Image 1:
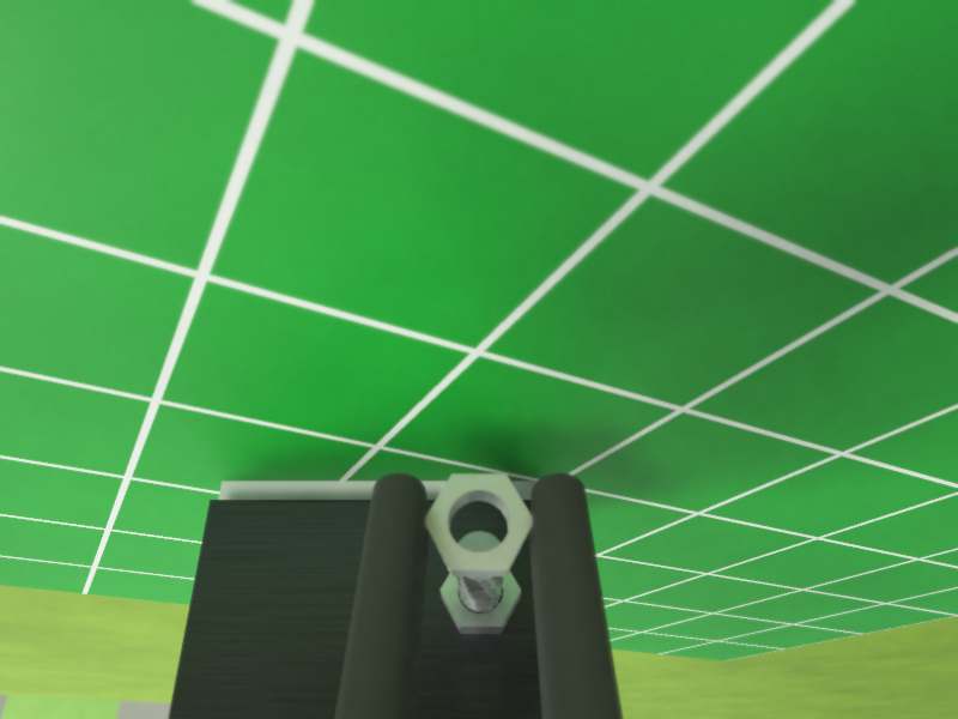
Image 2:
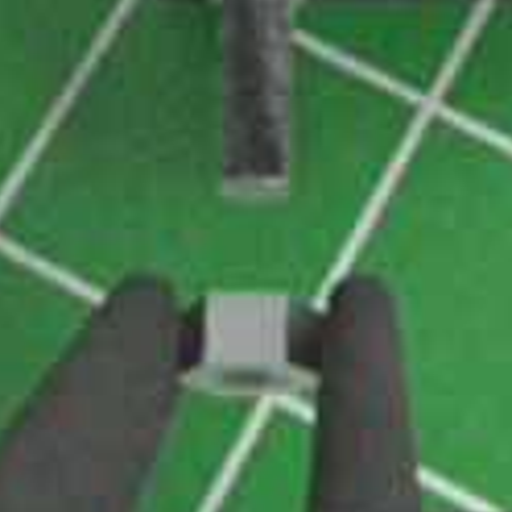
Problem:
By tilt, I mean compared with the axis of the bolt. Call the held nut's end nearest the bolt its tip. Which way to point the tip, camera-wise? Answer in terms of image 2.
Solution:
Toward the camera.

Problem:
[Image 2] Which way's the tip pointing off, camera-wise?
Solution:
Away from the camera.

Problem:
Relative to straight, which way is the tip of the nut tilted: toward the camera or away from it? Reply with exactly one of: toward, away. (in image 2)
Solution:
away
